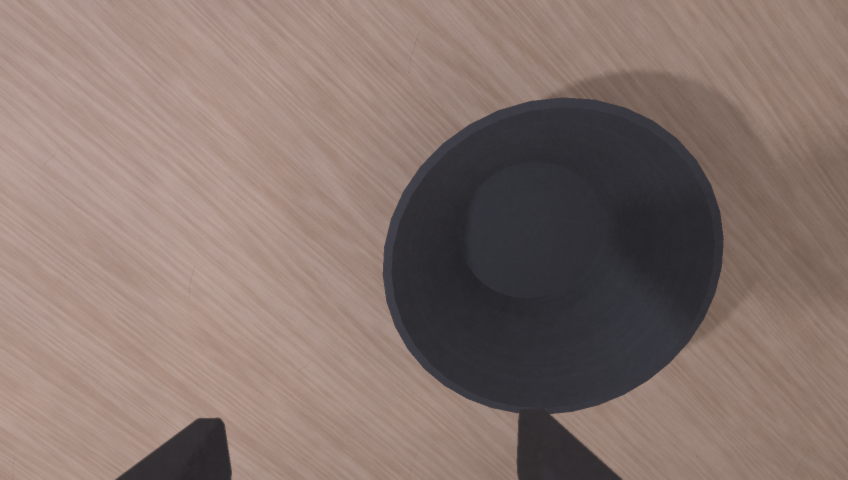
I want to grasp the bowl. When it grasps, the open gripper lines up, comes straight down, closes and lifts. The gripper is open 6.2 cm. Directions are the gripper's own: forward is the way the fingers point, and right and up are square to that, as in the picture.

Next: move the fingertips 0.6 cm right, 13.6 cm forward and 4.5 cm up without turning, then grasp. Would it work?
No
